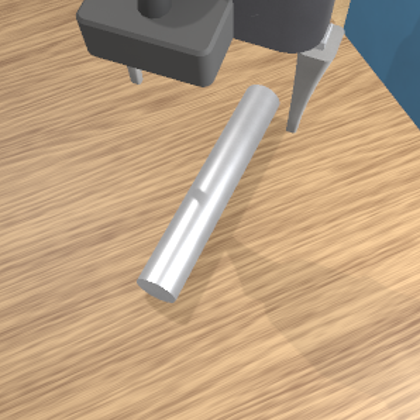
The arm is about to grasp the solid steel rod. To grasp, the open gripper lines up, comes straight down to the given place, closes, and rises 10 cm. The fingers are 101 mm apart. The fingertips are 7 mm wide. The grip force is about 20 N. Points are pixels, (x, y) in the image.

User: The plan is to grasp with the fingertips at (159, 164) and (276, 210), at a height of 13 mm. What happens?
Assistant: It's held firmly, and lifts cleanly.
